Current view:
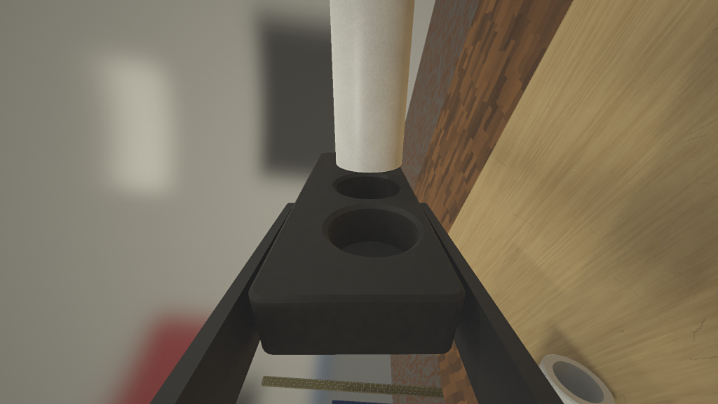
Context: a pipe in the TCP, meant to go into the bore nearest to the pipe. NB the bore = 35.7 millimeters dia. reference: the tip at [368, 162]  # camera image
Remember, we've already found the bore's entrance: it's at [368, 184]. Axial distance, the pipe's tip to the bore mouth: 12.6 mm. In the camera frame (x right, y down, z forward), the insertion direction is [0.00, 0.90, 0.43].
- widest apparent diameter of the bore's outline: 65 px
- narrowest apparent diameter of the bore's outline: 24 px
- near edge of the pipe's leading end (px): [368, 172]
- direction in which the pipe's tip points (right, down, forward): [0.00, 0.90, 0.43]
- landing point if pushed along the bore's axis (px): [368, 184]
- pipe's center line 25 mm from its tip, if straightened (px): [369, 112]
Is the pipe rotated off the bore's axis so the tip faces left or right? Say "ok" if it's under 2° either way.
ok
